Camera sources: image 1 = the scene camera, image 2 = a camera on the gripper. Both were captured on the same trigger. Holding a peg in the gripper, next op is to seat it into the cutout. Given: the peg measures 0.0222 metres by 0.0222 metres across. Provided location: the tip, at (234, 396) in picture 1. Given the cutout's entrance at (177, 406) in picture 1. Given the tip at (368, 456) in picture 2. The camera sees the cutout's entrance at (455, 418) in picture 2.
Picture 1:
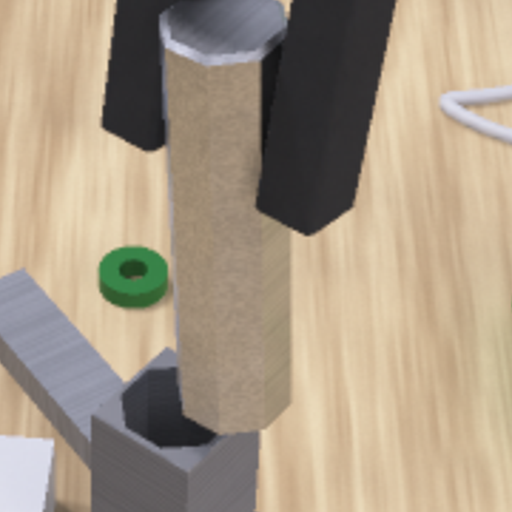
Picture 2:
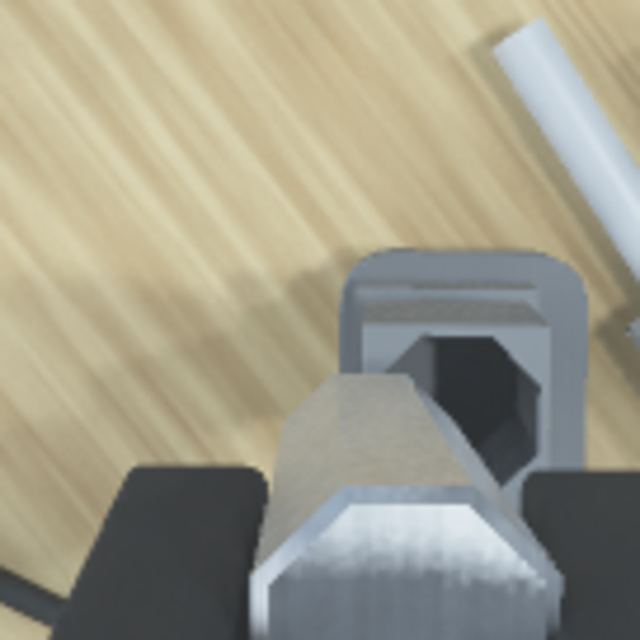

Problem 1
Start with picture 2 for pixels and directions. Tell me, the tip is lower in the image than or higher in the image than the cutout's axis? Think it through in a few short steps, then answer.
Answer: Tip at (368, 456), cutout at (455, 418)
Gap along the axis ≈ 7.5 mm
Pushed straight in, it lands at (369, 447)
Its miss has a component of 28.4 px toward the bottom of the picture
Scale that way ≈ 7.27 px/mm
Offset = 28.4 / 7.27 = 3.9 mm
Final answer: Lower
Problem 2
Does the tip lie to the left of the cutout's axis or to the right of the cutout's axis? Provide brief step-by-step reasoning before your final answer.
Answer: Tip at (368, 456), cutout at (455, 418)
Gap along the axis ≈ 7.5 mm
Pushed straight in, it lands at (369, 447)
Its miss has a component of 85.8 px to the left
Scale that way ≈ 7.39 px/mm
Offset = 85.8 / 7.39 = 11.6 mm
Final answer: Left
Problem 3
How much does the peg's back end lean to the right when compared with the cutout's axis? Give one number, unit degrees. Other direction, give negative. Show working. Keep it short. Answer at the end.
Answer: Tip at (368, 456)
50 mm back along its center line: (383, 524)
If it were straight, that would be at (359, 542)
The difference has a component of 23.5 px to the right
At about 10.01 px/mm, that's 23.5 / 10.01 = 2.3 mm
Its back end leans asin(2.3 / 50) = 3° that way, so its tip points to the left
Final answer: 3
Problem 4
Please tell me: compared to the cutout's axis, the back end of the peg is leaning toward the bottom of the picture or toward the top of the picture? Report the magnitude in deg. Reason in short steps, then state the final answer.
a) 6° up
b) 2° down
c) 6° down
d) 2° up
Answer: Tip at (368, 456)
50 mm back along its center line: (383, 524)
If it were straight, that would be at (359, 542)
The difference has a component of 17.4 px toward the top of the picture
At about 9.81 px/mm, that's 17.4 / 9.81 = 1.8 mm
Its back end leans asin(1.8 / 50) = 2° that way, so its tip points toward the bottom of the picture
Final answer: d
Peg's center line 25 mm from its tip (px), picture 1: (232, 309)
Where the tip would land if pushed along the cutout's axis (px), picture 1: (233, 421)
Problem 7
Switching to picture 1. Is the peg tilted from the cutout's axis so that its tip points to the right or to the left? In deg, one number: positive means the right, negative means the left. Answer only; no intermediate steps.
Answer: 3
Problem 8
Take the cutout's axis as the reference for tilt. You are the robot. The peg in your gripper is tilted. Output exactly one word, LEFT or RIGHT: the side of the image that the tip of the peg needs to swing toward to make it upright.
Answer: LEFT
